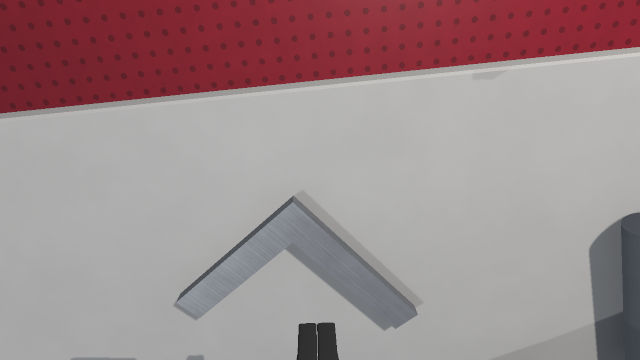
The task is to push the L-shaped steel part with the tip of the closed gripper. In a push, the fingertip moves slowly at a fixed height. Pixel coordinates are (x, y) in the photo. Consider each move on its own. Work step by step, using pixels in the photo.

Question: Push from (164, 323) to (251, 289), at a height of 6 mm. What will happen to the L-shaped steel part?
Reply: Center of mass: (300, 268)
Looking along the push, its line passes 1 mm right of the center of mass.
That leaves almost no lever to turn it.
Answer: It slides along with almost no turn.

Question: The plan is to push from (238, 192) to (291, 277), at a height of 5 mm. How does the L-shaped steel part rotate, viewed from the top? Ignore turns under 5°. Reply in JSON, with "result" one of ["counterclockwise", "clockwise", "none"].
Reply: Center of mass: (300, 268)
Looking along the push, its line passes 11 mm right of the center of mass.
Pushing on the right turns it counterclockwise.
Answer: {"result": "counterclockwise"}

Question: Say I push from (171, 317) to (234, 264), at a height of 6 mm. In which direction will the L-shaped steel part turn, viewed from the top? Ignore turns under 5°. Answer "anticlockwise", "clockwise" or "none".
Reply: Center of mass: (300, 268)
Looking along the push, its line passes 41 mm left of the center of mass.
Pushing on the left turns it clockwise.
Answer: clockwise

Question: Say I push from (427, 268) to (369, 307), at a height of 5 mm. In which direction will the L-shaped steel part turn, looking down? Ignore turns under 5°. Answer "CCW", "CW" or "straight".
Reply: Center of mass: (300, 268)
Looking along the push, its line passes 74 mm left of the center of mass.
Pushing on the left turns it clockwise.
Answer: CW

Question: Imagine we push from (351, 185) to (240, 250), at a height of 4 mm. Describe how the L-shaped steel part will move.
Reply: Center of mass: (300, 268)
Looking along the push, its line passes 41 mm right of the center of mass.
Pushing on the right turns it counterclockwise.
Answer: It slides, and turns counterclockwise by about 35° (seen from above).

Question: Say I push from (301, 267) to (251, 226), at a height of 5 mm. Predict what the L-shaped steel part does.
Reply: Center of mass: (300, 268)
Looking along the push, its line passes 1 mm right of the center of mass.
That leaves almost no lever to turn it.
Answer: It slides along with almost no turn.
